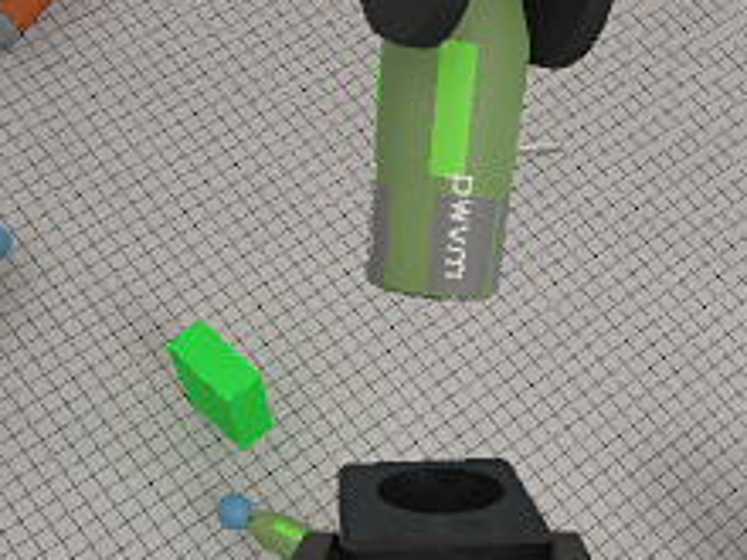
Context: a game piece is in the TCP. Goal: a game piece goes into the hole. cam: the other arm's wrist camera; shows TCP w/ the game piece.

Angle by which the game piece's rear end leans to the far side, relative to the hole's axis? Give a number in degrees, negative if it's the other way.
-2
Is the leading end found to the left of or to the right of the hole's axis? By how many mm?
left, 1 mm
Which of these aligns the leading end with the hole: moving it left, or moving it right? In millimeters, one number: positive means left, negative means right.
-1
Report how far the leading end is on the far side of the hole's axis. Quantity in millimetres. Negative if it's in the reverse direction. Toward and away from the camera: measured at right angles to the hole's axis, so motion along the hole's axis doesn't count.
+1
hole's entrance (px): (440, 489)
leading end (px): (431, 286)
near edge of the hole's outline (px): (440, 514)
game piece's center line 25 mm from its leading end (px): (452, 70)
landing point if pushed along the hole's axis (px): (431, 486)
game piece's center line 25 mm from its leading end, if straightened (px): (431, 69)
